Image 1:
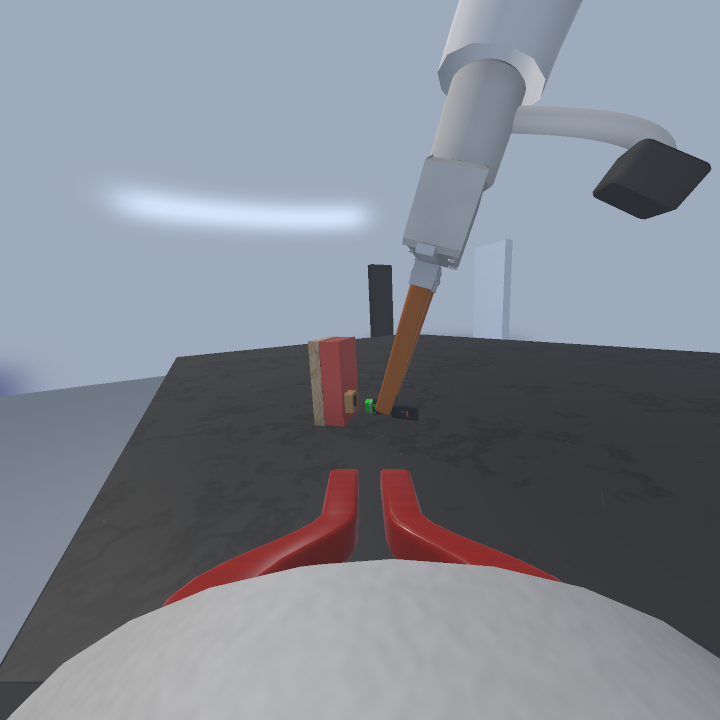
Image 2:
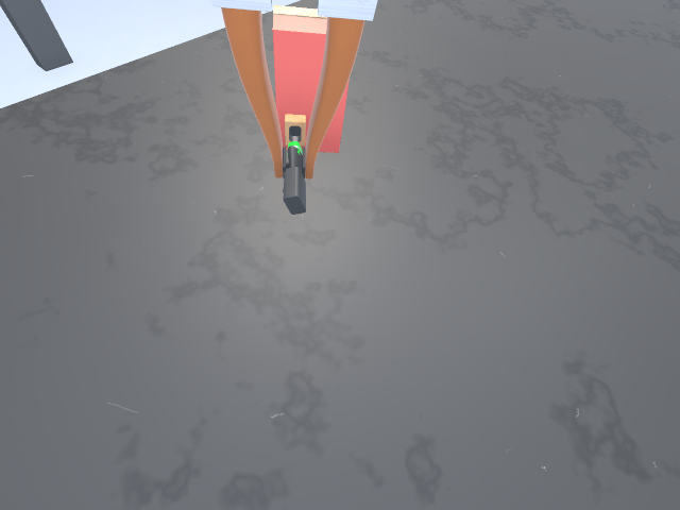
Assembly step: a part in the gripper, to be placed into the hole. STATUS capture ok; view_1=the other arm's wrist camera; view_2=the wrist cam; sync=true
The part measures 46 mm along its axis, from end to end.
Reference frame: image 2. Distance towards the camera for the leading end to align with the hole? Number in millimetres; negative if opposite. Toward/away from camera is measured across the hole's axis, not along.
3
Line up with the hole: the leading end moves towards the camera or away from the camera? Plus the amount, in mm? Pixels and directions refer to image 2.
3 mm towards
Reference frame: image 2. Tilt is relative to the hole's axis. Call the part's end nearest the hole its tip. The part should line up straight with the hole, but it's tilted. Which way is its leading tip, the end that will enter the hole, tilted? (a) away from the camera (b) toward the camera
b
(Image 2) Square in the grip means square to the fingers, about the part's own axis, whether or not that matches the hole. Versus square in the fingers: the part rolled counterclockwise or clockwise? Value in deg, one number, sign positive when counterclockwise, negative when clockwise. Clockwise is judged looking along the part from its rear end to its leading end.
19
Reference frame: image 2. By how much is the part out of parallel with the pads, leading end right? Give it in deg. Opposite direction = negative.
0
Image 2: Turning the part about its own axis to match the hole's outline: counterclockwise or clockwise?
clockwise
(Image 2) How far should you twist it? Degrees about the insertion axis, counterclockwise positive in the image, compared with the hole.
-19
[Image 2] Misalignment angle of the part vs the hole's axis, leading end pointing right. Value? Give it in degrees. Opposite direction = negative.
0
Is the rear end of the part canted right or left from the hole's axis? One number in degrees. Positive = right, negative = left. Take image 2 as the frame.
0
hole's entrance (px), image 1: [355, 401]
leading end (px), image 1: [366, 405]
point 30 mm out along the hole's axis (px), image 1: [387, 403]
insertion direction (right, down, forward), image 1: [-0.95, -0.01, 0.31]
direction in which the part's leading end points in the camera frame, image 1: [-0.95, -0.06, 0.30]
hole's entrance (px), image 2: [295, 134]
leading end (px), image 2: [295, 148]
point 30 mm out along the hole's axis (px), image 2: [294, 165]
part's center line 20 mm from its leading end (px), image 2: [295, 171]
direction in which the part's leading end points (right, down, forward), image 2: [-0.05, -0.87, 0.50]
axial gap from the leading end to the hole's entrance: 11 mm
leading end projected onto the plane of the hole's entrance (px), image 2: [295, 138]
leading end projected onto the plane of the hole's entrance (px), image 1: [355, 404]
